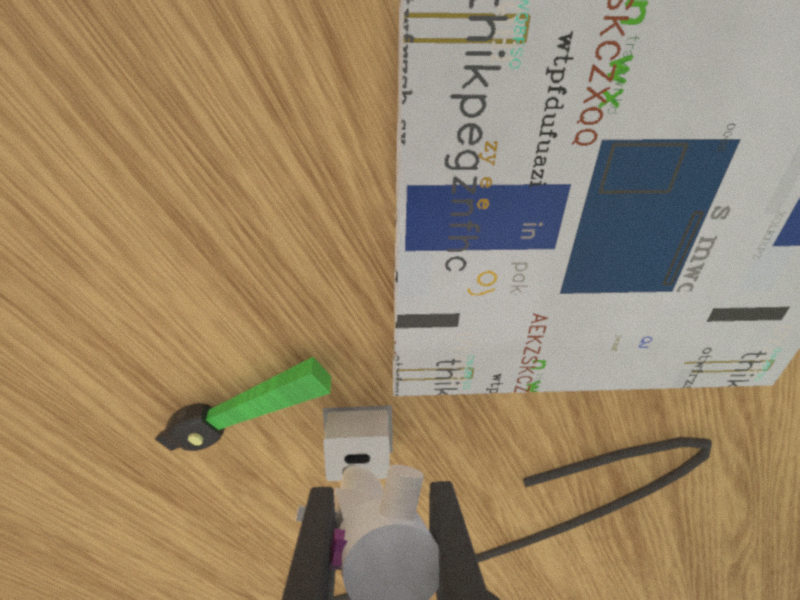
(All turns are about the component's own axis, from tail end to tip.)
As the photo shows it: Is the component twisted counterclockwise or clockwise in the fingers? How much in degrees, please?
clockwise, 14°
